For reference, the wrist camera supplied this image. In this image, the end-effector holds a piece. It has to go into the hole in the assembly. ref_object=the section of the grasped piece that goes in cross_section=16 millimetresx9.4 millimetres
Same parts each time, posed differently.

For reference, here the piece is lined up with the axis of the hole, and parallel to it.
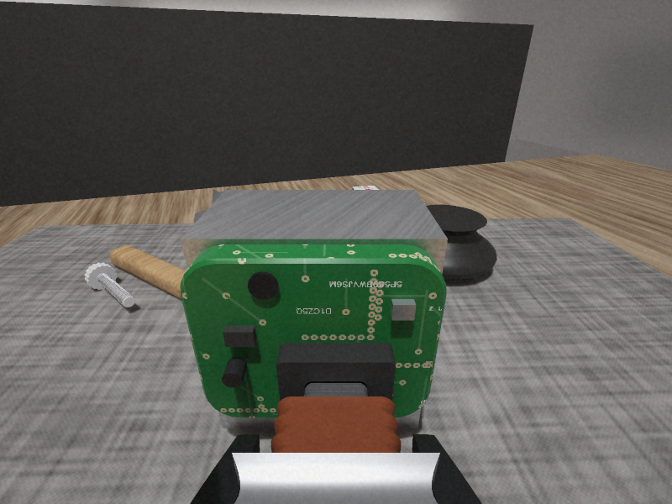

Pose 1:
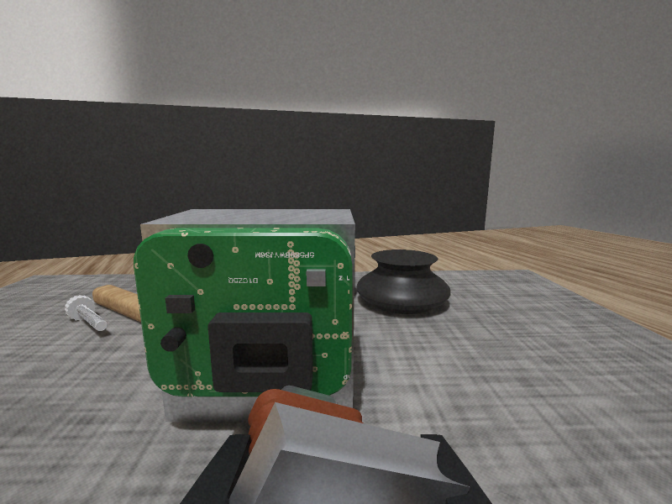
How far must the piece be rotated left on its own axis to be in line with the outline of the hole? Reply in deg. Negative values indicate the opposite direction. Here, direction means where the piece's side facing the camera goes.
25
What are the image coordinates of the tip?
[304, 405]
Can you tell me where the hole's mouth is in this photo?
[260, 358]
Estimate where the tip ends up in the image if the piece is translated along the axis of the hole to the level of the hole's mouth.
[308, 375]
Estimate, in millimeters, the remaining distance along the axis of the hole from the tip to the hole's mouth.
14 mm

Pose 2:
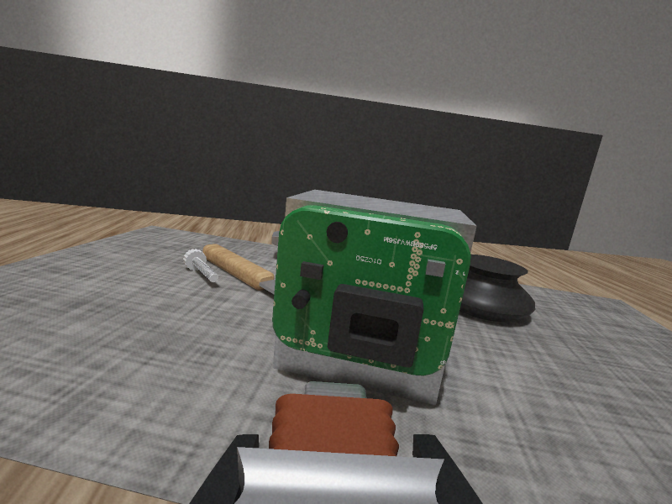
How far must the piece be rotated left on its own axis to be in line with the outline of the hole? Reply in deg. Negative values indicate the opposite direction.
0
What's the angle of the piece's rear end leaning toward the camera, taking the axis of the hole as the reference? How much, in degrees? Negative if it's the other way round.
-10
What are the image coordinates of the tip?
[333, 395]
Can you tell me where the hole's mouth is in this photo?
[373, 329]
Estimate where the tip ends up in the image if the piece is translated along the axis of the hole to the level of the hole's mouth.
[351, 339]
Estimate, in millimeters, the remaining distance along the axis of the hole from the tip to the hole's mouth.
31 mm

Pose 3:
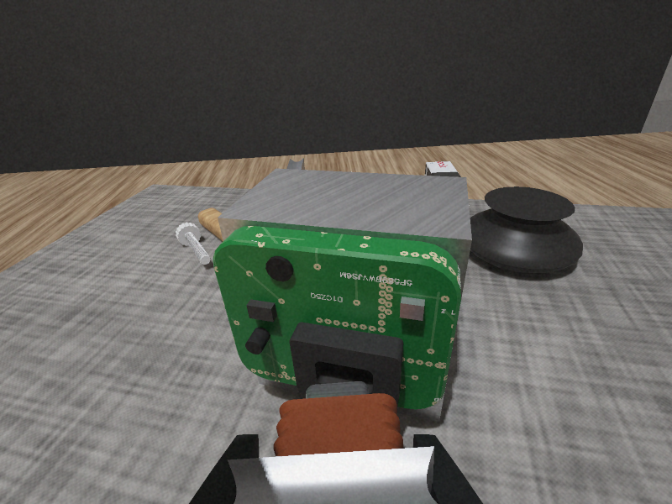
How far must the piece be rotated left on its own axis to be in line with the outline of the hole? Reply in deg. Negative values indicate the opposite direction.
-4
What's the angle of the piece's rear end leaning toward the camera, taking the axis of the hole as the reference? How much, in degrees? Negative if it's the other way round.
9
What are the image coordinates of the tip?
[338, 395]
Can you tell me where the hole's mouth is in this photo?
[343, 377]
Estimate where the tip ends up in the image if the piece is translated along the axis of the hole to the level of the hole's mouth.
[343, 377]
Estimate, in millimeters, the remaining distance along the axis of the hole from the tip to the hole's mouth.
6 mm

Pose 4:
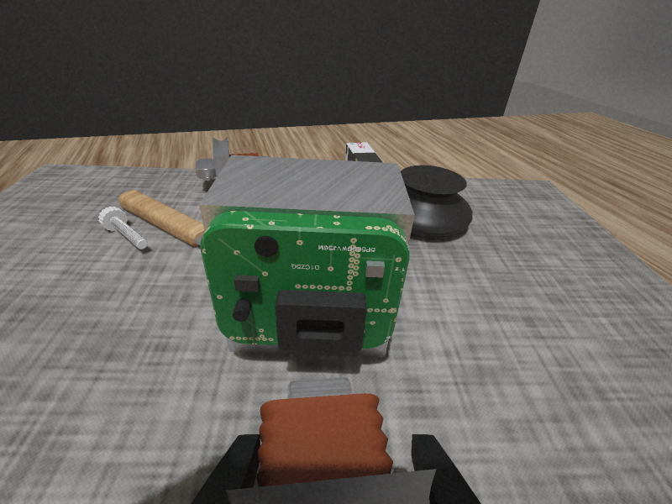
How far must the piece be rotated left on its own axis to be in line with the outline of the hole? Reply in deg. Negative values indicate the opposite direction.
1
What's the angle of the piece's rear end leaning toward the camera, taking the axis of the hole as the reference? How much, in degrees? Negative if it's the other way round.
-1
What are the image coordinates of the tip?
[318, 388]
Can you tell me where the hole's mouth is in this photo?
[320, 329]
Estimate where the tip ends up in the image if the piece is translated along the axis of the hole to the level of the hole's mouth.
[322, 306]
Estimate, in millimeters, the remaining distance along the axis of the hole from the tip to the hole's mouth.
29 mm

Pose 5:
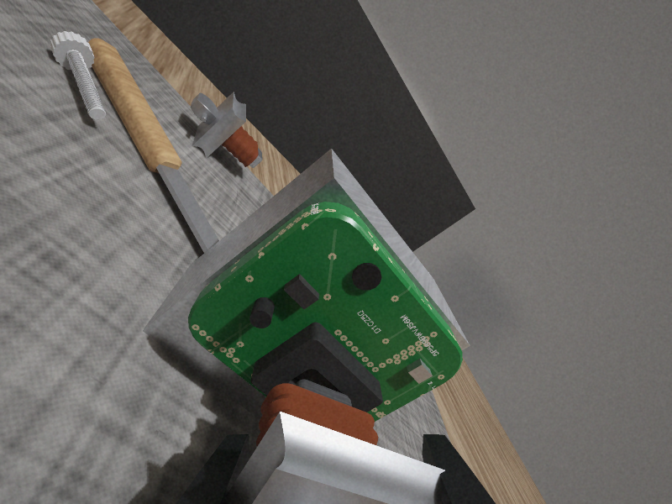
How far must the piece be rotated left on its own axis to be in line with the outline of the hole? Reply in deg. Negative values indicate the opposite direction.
-22
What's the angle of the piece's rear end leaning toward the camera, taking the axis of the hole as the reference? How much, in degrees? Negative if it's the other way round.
5
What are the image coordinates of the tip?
[318, 399]
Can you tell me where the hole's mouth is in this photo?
[318, 392]
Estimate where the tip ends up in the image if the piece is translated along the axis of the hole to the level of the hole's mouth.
[318, 392]
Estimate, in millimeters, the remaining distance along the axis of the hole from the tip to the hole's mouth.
2 mm

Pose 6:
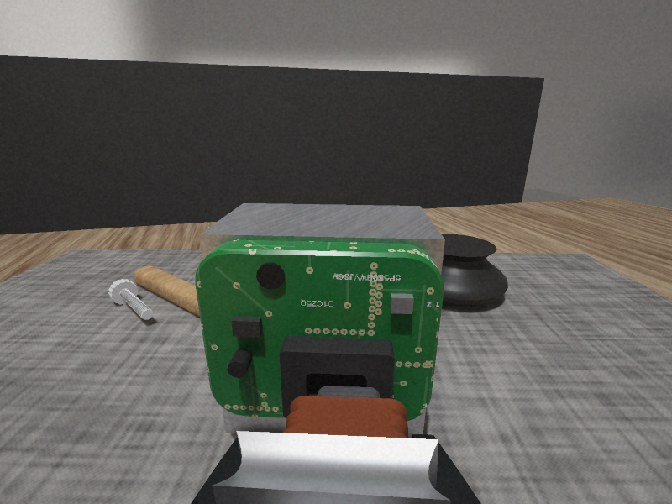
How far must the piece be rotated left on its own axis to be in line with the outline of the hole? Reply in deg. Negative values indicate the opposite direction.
-3
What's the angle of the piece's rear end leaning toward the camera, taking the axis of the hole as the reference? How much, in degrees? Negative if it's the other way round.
0
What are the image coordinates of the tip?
[349, 400]
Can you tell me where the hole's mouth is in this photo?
[336, 389]
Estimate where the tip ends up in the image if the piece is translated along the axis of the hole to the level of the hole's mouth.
[349, 394]
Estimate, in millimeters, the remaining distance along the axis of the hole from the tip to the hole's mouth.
2 mm

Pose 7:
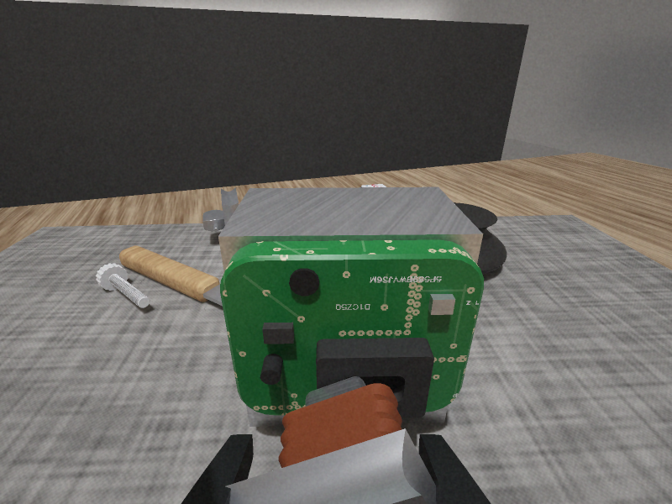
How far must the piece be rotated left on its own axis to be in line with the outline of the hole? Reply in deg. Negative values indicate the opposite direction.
-24
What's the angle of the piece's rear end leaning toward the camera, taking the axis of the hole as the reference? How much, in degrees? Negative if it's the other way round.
0
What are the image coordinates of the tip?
[338, 395]
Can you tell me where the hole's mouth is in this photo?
[373, 389]
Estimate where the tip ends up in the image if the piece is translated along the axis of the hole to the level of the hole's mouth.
[338, 391]
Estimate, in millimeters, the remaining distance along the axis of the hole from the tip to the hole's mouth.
1 mm
